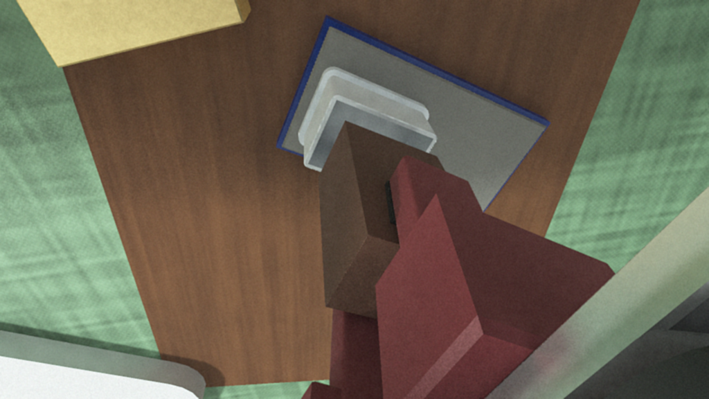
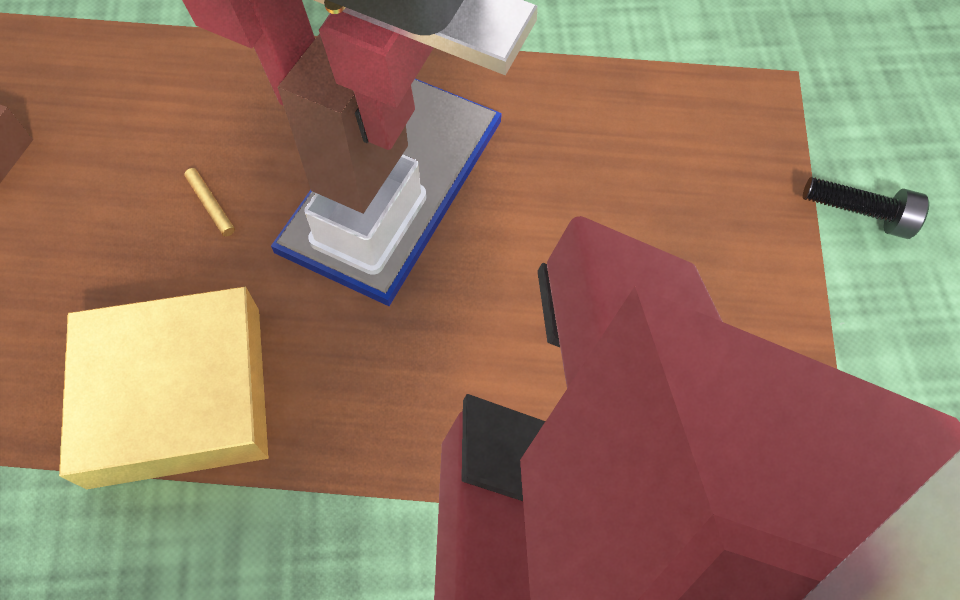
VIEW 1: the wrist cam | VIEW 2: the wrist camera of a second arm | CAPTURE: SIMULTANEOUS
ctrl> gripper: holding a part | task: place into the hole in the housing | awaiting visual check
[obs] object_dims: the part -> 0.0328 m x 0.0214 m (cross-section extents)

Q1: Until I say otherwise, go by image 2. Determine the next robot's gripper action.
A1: It's lined up and straight, so push it straight in.
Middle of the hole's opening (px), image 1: (370, 151)
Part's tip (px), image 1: (377, 166)
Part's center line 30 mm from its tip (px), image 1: (394, 222)
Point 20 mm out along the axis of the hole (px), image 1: (379, 182)
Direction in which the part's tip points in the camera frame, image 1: [-0.10, -0.56, 0.82]
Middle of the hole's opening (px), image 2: (362, 185)
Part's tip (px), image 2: (360, 168)
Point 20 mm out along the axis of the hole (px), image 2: (355, 153)
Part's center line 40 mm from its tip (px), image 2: (344, 93)
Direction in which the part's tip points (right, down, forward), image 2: [-0.01, 0.43, 0.90]
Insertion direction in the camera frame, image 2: [-0.02, 0.44, 0.90]
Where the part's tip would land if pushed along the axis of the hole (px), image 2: (363, 183)
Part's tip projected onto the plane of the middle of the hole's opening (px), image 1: (373, 152)
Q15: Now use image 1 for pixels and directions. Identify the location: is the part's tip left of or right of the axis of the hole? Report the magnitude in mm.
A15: Right, 0.8 mm
